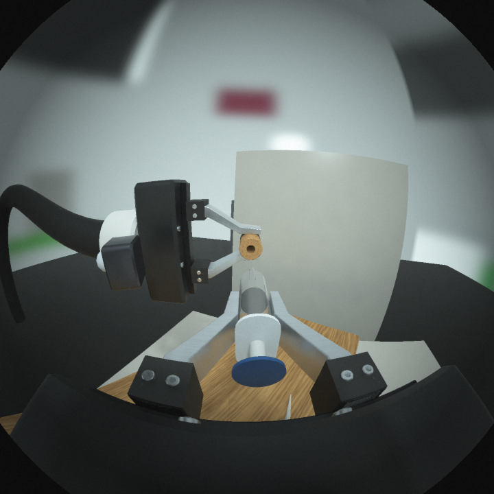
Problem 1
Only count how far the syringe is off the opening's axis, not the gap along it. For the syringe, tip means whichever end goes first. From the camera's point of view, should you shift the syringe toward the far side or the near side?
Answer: The near side
